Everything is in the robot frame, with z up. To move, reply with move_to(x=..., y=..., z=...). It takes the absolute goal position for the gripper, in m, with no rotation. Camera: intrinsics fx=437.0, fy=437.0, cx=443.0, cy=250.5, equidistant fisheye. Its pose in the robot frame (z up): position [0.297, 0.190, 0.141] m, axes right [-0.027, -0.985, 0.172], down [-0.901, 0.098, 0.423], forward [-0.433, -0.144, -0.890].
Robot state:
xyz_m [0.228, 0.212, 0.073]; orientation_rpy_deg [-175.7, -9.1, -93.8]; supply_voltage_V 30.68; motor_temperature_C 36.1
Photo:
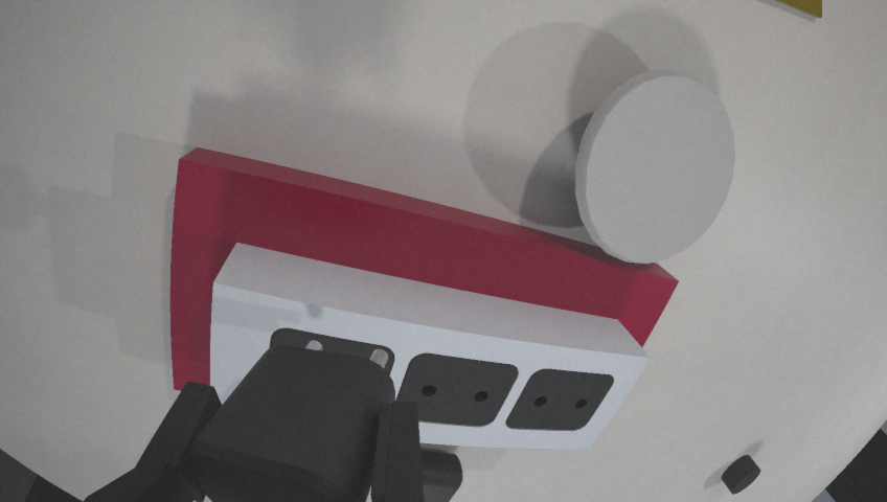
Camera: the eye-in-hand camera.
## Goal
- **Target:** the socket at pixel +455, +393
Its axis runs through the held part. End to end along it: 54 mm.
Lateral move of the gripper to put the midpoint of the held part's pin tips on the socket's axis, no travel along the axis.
move_to(x=0.197, y=0.180, z=0.073)
